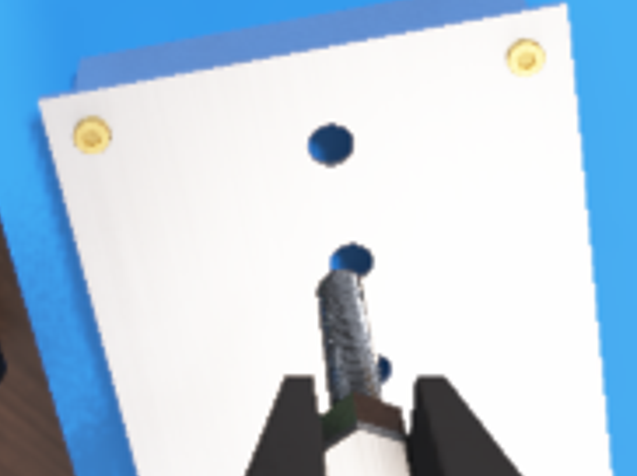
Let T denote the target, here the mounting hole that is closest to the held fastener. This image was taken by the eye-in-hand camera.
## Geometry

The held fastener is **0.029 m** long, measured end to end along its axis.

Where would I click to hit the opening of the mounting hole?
(331, 145)
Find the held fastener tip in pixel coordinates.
(339, 289)
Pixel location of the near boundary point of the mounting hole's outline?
(327, 123)
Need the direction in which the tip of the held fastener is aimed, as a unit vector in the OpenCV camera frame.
[0.00, -0.47, 0.88]
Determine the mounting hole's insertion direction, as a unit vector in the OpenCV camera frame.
[0.00, -0.47, 0.88]
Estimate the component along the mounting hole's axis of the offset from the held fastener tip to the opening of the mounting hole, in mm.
43
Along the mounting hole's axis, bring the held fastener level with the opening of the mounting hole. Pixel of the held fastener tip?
(314, 109)
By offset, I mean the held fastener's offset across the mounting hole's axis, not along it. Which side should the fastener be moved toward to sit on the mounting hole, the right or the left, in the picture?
right
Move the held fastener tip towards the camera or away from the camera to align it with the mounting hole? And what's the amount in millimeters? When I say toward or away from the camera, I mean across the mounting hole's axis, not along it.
5 mm away
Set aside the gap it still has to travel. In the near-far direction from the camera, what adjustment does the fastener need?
Move it farther from the camera.
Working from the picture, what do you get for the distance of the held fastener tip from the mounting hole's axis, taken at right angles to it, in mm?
5
